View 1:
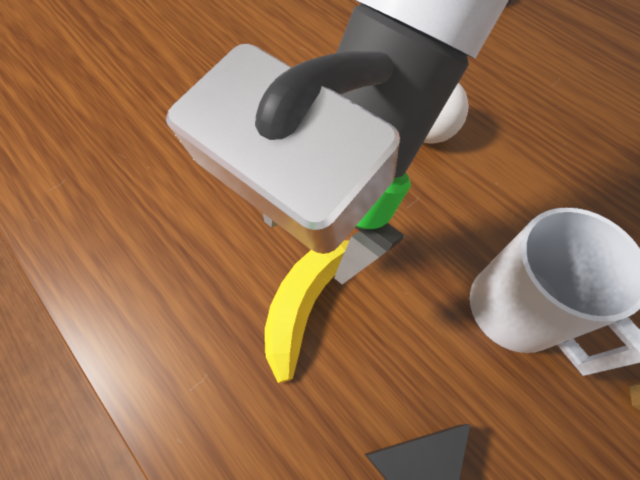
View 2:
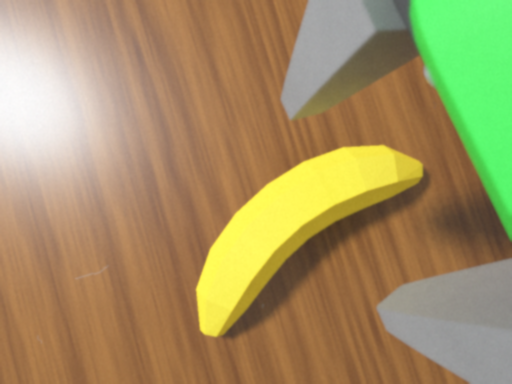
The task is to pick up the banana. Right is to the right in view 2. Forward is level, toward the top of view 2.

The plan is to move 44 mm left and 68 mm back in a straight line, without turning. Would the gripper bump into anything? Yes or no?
No
